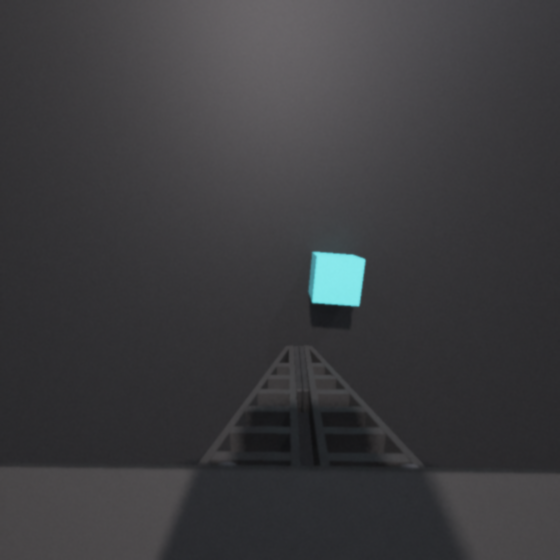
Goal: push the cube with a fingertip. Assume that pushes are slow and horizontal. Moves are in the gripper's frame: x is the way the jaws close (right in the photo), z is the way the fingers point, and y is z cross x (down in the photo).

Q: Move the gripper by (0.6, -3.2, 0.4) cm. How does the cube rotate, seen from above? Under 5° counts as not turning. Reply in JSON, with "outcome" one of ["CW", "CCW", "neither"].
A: {"outcome": "CW"}

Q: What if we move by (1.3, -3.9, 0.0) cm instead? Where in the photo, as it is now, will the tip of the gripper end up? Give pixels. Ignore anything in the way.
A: (329, 276)
